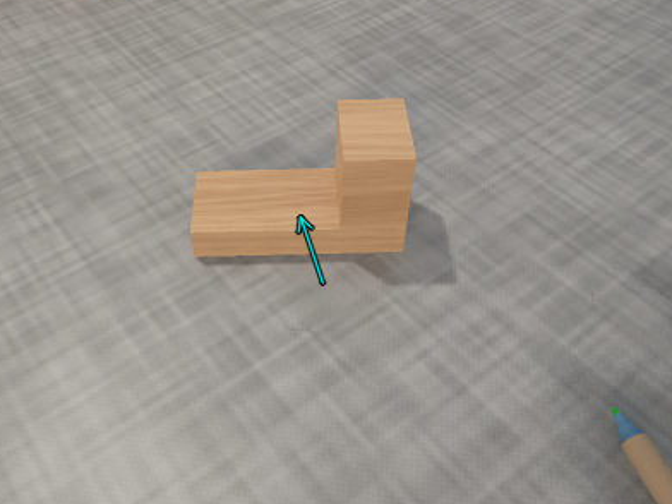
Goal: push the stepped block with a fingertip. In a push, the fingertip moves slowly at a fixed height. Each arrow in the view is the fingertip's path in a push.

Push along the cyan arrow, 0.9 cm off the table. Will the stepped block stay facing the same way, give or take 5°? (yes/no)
no
